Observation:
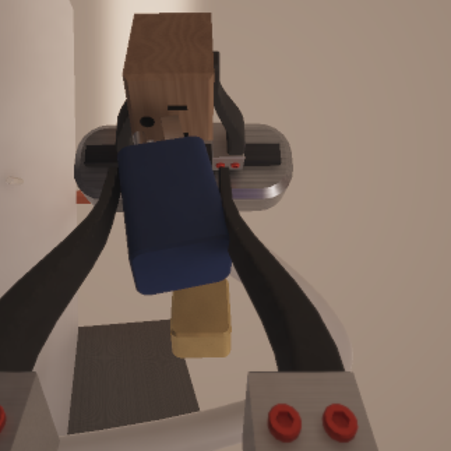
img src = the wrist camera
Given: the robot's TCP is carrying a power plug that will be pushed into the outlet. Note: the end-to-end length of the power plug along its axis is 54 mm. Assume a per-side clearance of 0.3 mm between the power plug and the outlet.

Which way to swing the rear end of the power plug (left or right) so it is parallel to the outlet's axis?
Left
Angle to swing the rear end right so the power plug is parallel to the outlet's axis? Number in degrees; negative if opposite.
-12
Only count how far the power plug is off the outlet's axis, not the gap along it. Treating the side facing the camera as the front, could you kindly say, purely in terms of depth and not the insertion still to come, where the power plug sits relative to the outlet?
Behind it
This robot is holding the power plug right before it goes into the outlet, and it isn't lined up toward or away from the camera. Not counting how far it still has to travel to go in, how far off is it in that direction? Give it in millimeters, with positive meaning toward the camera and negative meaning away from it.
-3.0 mm
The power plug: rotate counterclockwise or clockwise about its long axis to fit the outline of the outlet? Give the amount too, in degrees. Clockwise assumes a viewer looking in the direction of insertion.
0°
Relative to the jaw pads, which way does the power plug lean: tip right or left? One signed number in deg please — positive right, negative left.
-12
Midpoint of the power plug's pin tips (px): (155, 132)
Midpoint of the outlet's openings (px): (163, 121)
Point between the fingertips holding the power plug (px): (169, 176)
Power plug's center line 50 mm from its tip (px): (181, 256)
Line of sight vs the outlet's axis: 42°
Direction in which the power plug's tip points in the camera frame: [-0.20, -0.72, 0.66]
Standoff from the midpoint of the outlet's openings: 2.6 mm
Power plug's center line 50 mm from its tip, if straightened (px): (144, 257)
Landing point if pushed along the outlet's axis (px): (156, 127)
